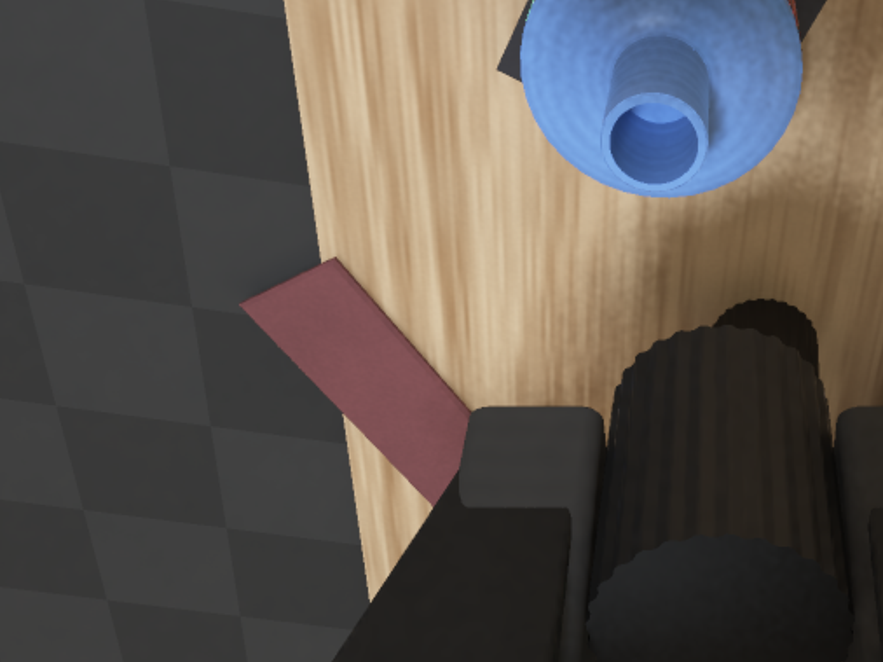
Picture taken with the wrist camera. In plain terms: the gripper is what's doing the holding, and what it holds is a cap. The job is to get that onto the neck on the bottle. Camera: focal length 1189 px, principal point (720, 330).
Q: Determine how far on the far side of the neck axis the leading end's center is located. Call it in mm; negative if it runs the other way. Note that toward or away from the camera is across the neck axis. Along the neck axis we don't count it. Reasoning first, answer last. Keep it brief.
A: Leading end at (720, 414), neck at (653, 144)
Gap along the axis ≈ 36.1 mm
Pushed straight on, it lands at (720, 190)
Its miss has a component of 42.0 px away from the camera
Scale that way ≈ 9.18 px/mm
Offset = 42.0 / 9.18 = 4.6 mm
Answer: 4.6
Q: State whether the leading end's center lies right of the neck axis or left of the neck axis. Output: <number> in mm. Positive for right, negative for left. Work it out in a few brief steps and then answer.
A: Leading end at (720, 414), neck at (653, 144)
Gap along the axis ≈ 36.1 mm
Pushed straight on, it lands at (720, 190)
Its miss has a component of 68.4 px right
Scale that way ≈ 10.15 px/mm
Offset = 68.4 / 10.15 = 6.7 mm
Answer: 6.7
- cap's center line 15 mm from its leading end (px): (720, 559)
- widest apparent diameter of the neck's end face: 109 px
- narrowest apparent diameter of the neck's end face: 98 px
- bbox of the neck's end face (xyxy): [599, 93, 707, 192]
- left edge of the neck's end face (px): (599, 141)
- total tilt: 0 degrees
